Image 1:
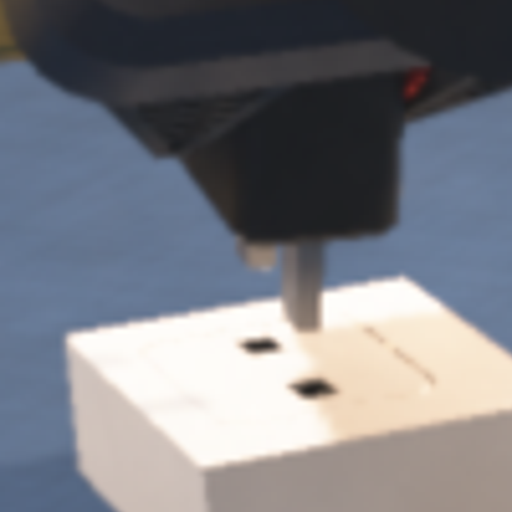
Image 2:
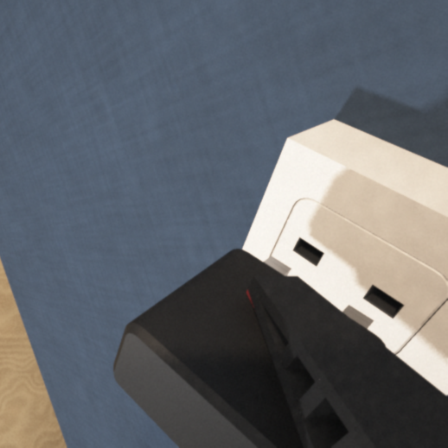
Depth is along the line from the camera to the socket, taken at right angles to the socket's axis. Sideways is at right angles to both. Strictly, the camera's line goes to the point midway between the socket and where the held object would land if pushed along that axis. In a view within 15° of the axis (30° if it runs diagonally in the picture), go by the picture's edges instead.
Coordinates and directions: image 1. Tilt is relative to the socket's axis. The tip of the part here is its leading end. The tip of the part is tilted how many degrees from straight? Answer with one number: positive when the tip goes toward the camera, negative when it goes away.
-7°
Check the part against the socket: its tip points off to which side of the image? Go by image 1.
Left
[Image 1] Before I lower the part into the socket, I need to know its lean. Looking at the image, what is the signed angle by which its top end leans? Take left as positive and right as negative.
-6°
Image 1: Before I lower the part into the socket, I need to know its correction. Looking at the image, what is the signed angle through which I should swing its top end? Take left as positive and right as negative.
6°
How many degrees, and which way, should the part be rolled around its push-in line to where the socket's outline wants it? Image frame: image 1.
2° counterclockwise.
